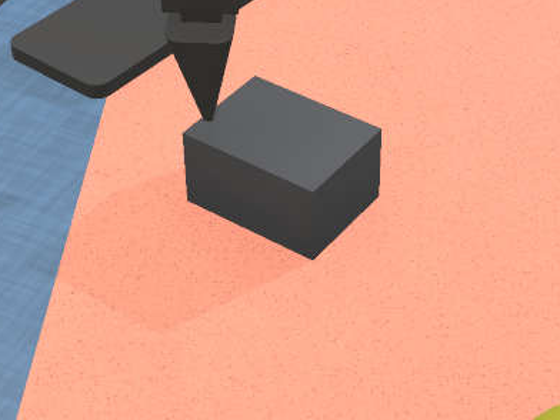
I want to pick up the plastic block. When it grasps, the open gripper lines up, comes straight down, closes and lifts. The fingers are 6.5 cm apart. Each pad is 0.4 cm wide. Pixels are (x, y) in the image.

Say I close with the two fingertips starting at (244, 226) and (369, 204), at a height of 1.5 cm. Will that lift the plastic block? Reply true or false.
false
